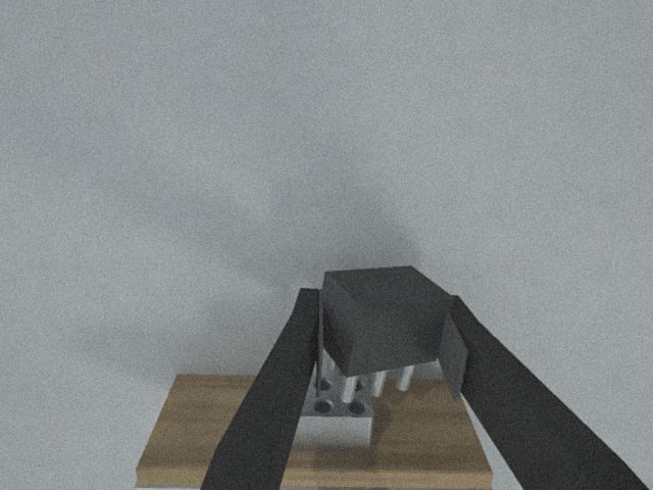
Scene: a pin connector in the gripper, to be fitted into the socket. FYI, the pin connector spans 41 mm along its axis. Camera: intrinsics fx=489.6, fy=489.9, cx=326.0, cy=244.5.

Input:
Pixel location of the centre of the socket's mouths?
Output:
(323, 394)
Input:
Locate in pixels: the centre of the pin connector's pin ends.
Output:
(366, 381)
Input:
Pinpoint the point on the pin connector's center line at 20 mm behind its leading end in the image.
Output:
(377, 336)
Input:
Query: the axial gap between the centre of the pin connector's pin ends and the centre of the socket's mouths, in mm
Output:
2.9 mm
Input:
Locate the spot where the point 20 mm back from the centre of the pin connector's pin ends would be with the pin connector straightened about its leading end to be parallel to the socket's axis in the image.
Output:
(370, 335)
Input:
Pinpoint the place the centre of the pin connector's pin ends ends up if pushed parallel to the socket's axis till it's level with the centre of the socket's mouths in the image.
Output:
(366, 388)
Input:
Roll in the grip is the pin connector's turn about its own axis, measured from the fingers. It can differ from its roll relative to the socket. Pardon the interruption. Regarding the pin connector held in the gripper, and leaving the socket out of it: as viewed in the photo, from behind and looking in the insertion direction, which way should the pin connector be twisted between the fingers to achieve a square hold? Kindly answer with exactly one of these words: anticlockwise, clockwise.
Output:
clockwise
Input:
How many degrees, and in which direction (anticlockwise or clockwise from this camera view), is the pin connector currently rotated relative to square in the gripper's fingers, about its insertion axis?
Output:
25°, anticlockwise
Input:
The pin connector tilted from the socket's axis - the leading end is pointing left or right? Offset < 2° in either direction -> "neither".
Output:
left
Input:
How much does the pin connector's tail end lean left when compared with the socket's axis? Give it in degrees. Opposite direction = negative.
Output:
-7
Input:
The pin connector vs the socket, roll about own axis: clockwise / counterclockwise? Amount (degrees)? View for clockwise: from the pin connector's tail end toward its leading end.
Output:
counterclockwise, 25°
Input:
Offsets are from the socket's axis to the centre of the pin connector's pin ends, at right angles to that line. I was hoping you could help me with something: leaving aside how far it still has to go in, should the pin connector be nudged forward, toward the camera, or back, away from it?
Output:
forward
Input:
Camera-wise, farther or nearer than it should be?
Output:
Farther
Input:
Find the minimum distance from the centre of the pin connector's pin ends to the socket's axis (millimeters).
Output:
16.7 mm
